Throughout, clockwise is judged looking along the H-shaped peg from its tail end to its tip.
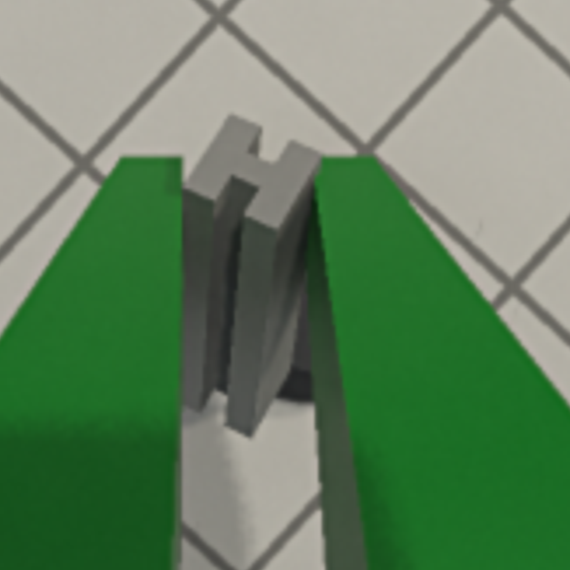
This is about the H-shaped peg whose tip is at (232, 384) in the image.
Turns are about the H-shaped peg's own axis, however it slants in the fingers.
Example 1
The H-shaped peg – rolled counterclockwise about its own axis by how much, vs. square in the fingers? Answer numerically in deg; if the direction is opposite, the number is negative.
-28
